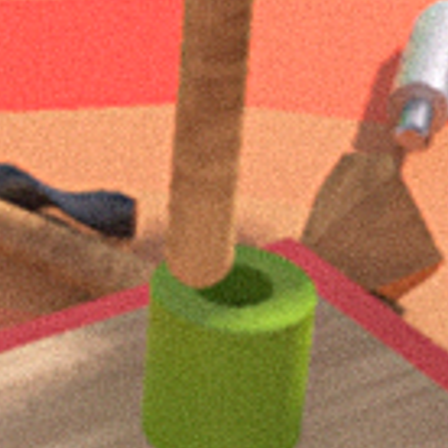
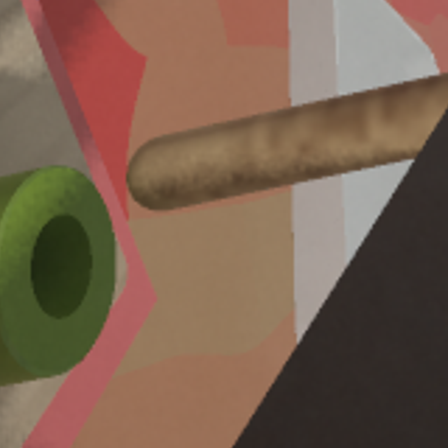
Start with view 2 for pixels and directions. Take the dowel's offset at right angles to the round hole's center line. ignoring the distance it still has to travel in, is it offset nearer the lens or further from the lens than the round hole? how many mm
further from the lens, 5.6 mm
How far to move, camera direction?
5.6 mm toward the camera.
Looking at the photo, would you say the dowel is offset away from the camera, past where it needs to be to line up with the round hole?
Yes
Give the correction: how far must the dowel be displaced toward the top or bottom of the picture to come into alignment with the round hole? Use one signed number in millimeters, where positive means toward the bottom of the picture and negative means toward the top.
+7.1 mm
